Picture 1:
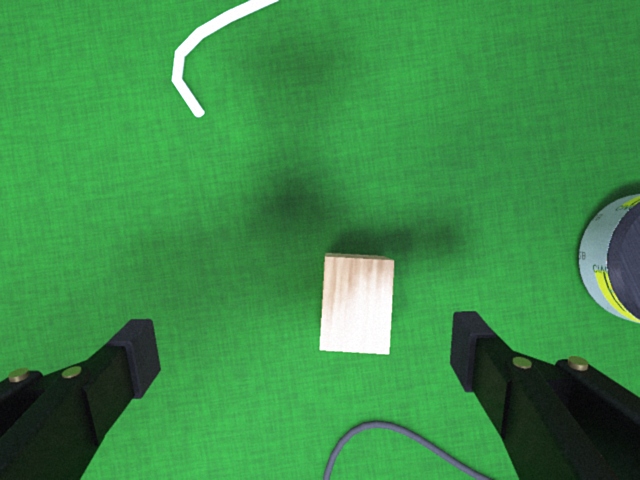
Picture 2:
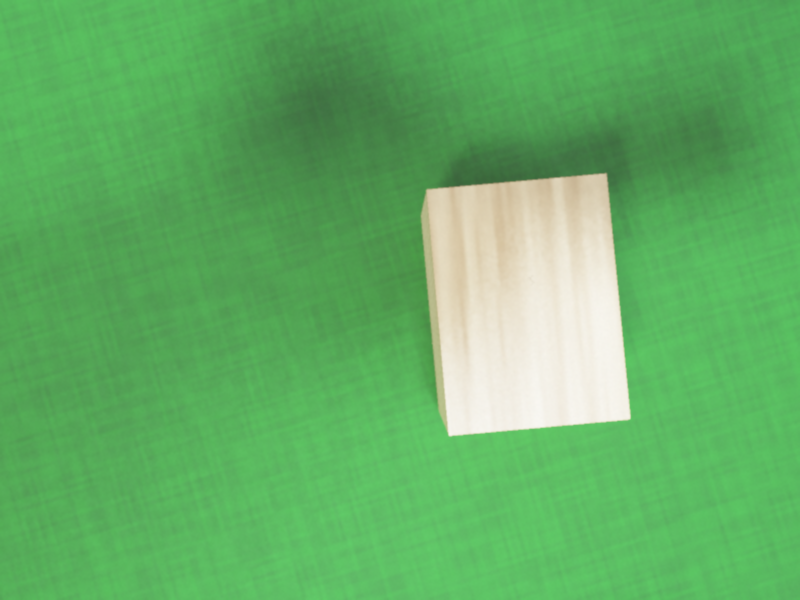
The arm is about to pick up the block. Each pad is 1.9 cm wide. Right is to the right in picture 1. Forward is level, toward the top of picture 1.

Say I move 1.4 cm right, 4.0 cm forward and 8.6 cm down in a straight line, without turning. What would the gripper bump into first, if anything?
Nothing
